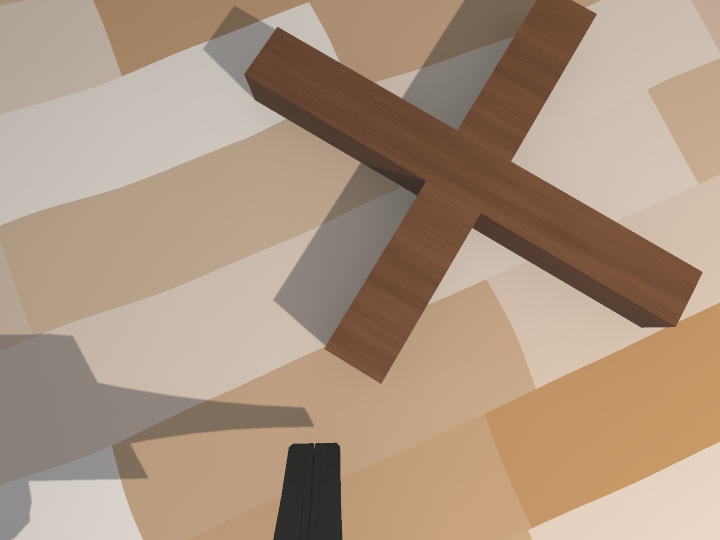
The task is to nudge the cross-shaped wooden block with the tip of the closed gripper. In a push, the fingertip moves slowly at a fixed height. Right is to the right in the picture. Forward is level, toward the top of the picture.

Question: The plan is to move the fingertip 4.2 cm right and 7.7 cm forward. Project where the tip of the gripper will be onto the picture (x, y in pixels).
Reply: [455, 182]

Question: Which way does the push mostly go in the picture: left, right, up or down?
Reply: up

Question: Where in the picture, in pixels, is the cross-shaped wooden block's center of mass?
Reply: [462, 179]

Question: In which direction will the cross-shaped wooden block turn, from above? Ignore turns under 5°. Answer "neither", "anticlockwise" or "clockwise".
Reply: neither
